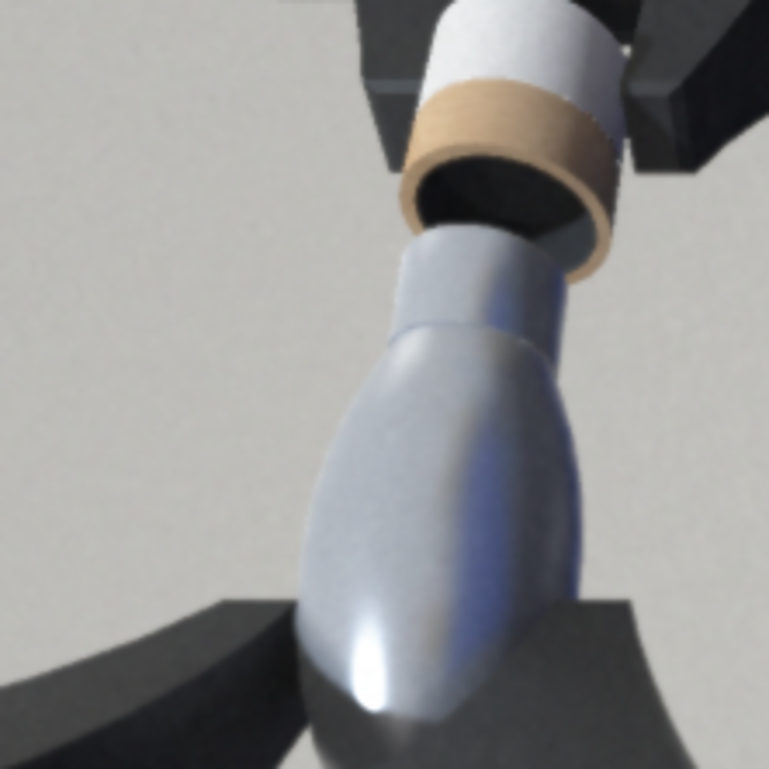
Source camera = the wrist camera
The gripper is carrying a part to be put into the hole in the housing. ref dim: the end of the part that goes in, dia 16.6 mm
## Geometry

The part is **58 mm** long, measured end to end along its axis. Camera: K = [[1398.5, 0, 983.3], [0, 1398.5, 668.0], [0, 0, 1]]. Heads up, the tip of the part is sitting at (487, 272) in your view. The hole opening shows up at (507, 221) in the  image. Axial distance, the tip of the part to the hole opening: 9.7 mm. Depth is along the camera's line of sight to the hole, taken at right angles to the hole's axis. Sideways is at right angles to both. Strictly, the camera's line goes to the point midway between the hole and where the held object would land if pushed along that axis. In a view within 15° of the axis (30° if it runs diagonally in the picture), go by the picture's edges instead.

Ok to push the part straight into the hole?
No. Tilt the part's tail end 2° to the left and 6° toward the viewer, pivoting on its tip. Move the part 1.0 mm to the right and 2.7 mm away from the viewer. Then slide it straight in.

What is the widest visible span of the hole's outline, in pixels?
180 px

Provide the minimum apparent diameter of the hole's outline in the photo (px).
112 px

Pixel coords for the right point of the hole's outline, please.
(592, 245)

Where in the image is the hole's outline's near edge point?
(518, 163)

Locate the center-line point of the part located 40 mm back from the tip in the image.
(437, 627)

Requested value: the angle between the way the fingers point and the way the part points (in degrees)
43°

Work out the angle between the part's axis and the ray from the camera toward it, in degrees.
57°

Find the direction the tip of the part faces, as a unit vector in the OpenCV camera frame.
[0.00, -0.94, 0.33]

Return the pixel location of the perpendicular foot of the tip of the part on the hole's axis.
(494, 290)

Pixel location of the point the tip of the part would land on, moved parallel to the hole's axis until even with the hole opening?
(500, 202)
